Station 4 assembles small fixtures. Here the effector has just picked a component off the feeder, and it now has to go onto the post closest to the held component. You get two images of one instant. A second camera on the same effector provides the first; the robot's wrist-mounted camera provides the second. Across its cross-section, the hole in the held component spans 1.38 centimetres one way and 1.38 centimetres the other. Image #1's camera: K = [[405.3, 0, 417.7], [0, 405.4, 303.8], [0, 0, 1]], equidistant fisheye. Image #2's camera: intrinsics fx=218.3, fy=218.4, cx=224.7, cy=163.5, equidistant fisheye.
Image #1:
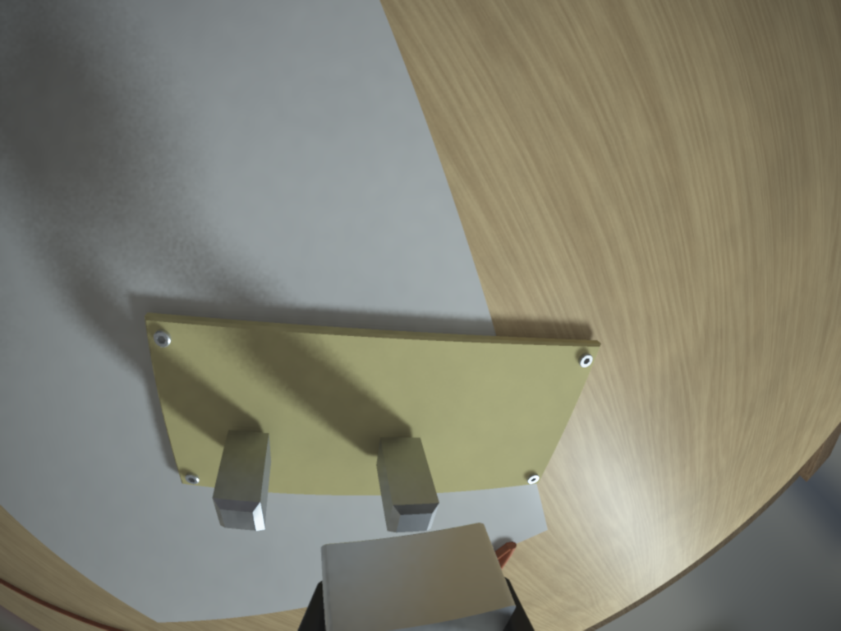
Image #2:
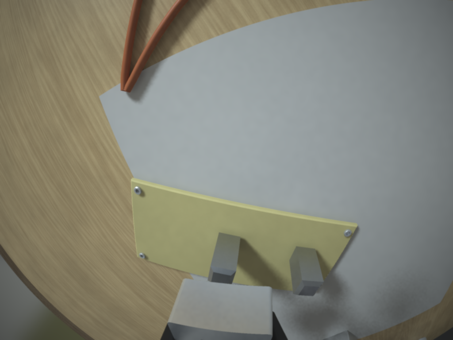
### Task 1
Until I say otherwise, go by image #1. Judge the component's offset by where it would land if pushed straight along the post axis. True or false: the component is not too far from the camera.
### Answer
True

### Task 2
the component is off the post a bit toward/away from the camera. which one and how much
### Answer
toward, 1.4 mm

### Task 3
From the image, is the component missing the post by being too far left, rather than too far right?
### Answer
Yes

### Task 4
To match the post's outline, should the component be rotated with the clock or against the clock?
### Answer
with

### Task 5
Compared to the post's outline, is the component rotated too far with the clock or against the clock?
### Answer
against

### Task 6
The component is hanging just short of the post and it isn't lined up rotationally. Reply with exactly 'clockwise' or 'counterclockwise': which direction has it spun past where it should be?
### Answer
counterclockwise
